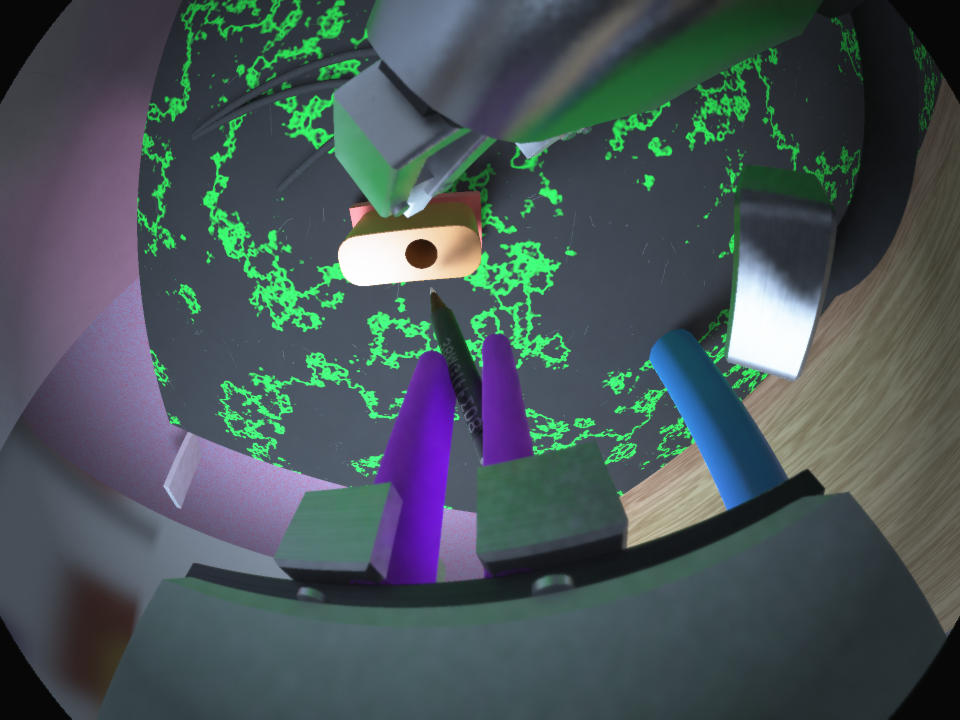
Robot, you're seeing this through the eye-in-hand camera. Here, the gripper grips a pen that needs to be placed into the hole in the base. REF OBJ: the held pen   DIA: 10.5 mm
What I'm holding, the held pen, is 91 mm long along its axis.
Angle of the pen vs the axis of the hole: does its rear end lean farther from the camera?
yes
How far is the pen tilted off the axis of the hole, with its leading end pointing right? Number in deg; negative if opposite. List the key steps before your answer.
Leading end at (431, 287)
50 mm back along its center line: (459, 363)
If it were straight, that would be at (425, 356)
The difference has a component of 35.9 px right
At about 2.73 px/mm, that's 35.9 / 2.73 = 13.2 mm
Its rear end leans asin(13.2 / 50) = 15° that way, so its leading end points left
Final answer: -15
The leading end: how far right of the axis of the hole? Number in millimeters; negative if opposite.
6.8
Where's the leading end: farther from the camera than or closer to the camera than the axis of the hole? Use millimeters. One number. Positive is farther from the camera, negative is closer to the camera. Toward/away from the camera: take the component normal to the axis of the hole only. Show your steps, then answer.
Leading end at (431, 287), hole at (421, 254)
Gap along the axis ≈ 11.4 mm
Pushed straight in, it lands at (432, 277)
Its miss has a component of 21.4 px farther from the camera
Scale that way ≈ 1.81 px/mm
Offset = 21.4 / 1.81 = 11.8 mm
Final answer: 11.8
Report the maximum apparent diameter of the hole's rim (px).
33
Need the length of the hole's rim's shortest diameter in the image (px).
30
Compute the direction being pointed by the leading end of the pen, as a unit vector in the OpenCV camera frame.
[-0.31, -0.71, 0.63]
